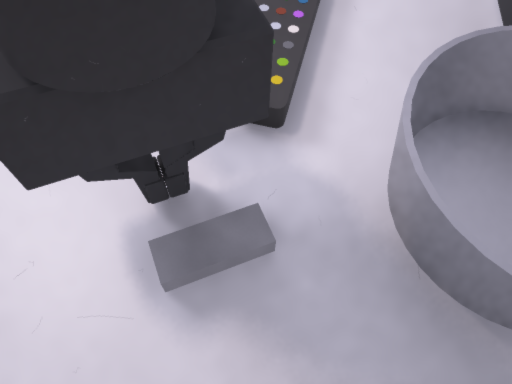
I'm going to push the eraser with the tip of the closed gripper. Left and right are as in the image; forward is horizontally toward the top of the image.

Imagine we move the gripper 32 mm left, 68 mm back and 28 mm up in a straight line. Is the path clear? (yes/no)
yes
